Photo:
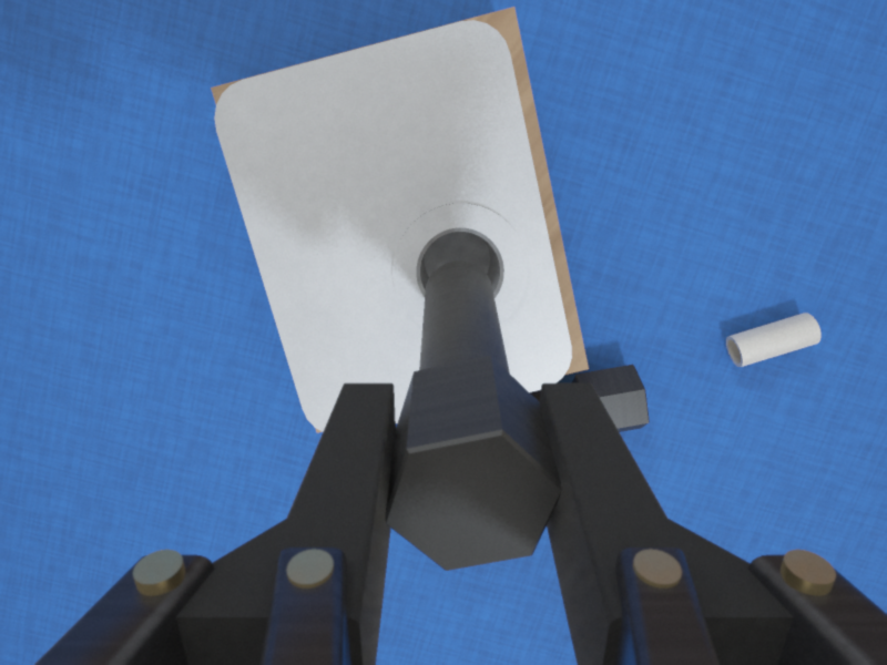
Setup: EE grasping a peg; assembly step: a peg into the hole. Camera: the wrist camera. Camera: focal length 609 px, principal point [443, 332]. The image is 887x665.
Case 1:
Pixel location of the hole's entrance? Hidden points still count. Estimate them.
[460, 272]
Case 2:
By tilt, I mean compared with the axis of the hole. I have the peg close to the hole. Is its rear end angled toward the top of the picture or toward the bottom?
Bottom
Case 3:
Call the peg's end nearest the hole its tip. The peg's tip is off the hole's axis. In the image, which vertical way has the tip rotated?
Up
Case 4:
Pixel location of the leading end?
[458, 290]
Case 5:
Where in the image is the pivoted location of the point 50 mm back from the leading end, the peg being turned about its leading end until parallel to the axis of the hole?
[465, 328]
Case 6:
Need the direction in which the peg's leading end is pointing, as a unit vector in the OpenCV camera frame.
[0.00, -0.42, 0.91]
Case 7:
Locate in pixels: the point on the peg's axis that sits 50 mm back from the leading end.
[464, 385]
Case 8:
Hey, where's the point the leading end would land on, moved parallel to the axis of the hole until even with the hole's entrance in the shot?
[458, 289]
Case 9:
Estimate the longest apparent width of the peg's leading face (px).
52 px
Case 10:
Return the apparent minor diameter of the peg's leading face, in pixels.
48 px
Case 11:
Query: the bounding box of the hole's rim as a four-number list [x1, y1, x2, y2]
[420, 231, 500, 311]
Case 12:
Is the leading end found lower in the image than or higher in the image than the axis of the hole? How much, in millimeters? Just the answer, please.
lower, 4.5 mm
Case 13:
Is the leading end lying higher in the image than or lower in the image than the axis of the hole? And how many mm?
lower, 4.5 mm
